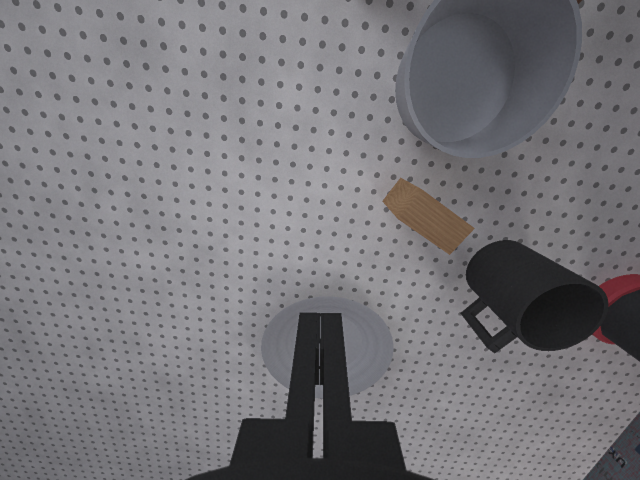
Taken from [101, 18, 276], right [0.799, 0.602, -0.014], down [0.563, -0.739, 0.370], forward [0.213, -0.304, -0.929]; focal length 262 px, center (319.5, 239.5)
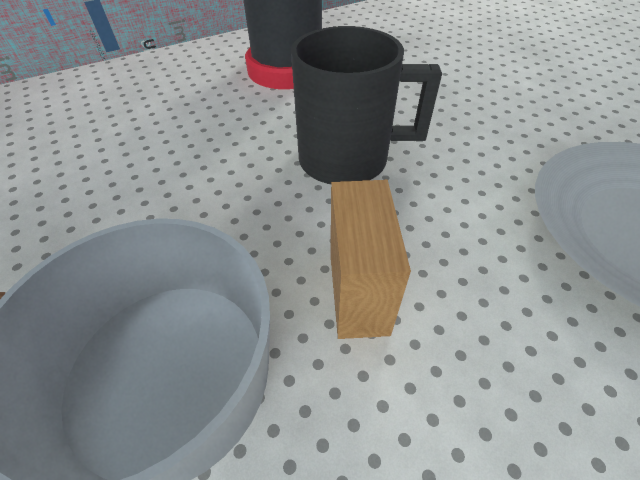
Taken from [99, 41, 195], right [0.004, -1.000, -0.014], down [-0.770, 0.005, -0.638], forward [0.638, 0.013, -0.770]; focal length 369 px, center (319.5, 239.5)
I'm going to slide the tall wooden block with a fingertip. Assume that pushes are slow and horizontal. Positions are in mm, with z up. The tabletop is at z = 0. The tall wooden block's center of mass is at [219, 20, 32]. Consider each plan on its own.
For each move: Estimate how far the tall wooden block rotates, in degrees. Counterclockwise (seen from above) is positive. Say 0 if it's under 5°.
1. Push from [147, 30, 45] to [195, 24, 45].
0
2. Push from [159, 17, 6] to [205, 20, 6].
0
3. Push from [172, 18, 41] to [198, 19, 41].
0
